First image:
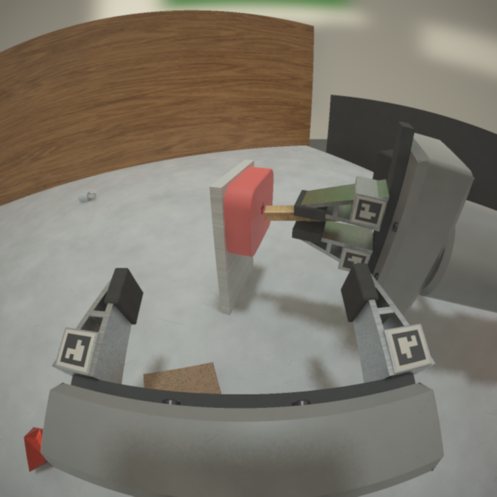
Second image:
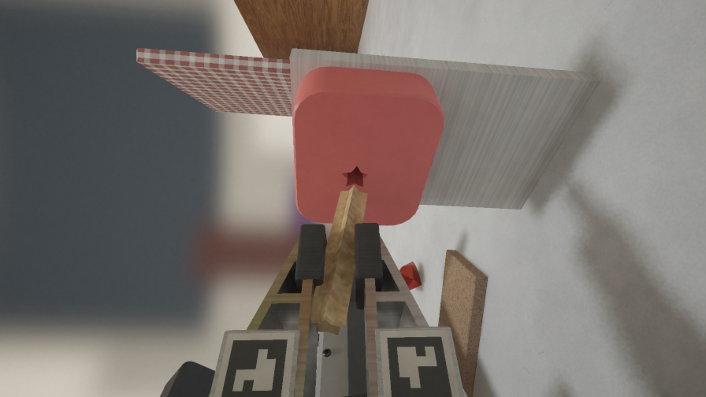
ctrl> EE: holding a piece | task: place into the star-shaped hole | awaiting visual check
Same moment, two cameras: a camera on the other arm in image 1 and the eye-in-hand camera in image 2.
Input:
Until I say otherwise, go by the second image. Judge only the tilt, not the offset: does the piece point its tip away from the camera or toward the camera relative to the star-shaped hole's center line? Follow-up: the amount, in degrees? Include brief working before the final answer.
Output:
Tip at [354, 194]
30 mm back along its center line: [339, 264]
If it were straight, that would be at [356, 266]
The difference has a component of 1.7 px toward the camera
At about 2.03 px/mm, that's 1.7 / 2.03 = 0.8 mm
Its tail end leans asin(0.8 / 30) = 2° that way, so its tip points away from the camera
Final answer: away, 2°
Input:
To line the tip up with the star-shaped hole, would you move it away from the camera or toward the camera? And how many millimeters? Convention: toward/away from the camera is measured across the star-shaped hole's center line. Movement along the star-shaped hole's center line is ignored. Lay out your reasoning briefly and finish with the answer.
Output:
The second image: tip at [354, 194], star-shaped hole at [355, 177]
The first image: tip at [265, 213], star-shaped hole at [262, 209]
Let g be the gap along the axis, d the offset away from the second image's camera, and s the offset to the right in the second image
s ≈ -0.6 mm
In the second image it looks 5.9 mm out along the axis: 0.65 g + 0.76 d = 5.9
In the first image it looks 2.3 mm out along the axis: 0.97 g - 0.19 d + 0.12 s = 2.3
Solving: g = 3.4 mm, d = 4.9 mm
Final answer: toward, 4.9 mm
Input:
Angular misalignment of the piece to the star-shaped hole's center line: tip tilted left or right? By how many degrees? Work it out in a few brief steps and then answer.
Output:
Tip at [354, 194]
30 mm back along its center line: [339, 264]
If it were straight, that would be at [356, 266]
The difference has a component of 17.1 px left
At about 3.5 px/mm, that's 17.1 / 3.5 = 4.9 mm
Its tail end leans asin(4.9 / 30) = 9° that way, so its tip points right
Final answer: right, 9°
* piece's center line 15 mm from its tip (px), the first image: [289, 213]
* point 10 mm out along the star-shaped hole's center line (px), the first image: [277, 211]
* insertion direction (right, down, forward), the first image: [-0.95, -0.17, 0.25]
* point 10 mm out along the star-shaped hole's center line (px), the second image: [356, 197]
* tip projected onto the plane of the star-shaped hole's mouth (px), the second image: [354, 188]
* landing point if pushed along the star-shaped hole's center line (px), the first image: [260, 212]
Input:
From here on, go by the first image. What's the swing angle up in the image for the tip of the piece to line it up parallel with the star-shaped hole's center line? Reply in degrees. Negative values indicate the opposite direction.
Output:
9
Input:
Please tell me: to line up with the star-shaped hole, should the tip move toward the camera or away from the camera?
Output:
away
